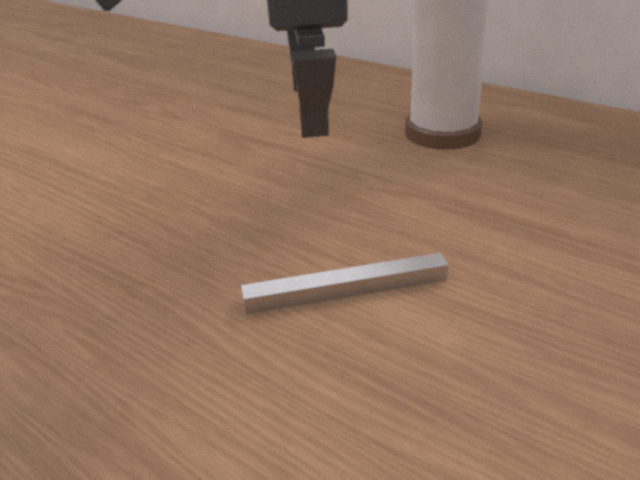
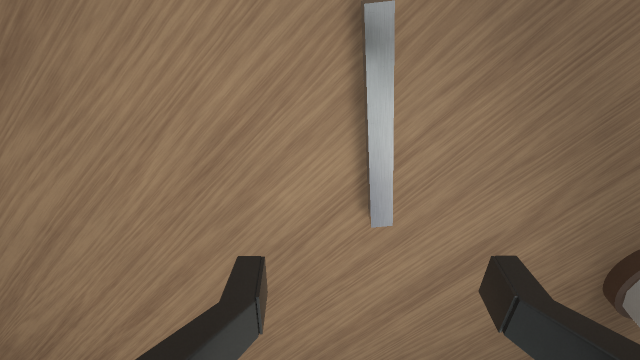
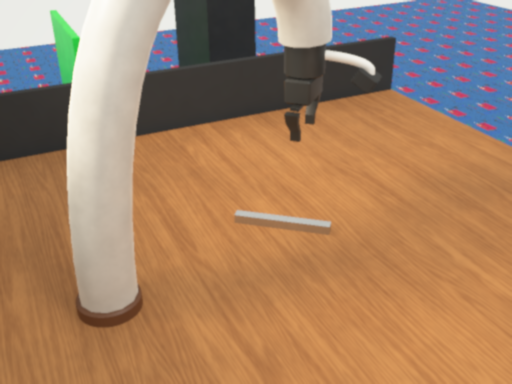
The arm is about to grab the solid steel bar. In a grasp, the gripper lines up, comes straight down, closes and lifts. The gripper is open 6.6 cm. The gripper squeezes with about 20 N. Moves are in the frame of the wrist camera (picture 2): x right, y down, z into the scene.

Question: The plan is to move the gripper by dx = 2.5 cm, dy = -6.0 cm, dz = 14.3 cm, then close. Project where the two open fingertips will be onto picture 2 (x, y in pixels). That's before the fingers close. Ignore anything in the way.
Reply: [333, 133] and [428, 134]

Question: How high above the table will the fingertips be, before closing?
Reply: 1.3 cm

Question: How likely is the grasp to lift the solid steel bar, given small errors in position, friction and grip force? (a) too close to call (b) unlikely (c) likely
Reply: a
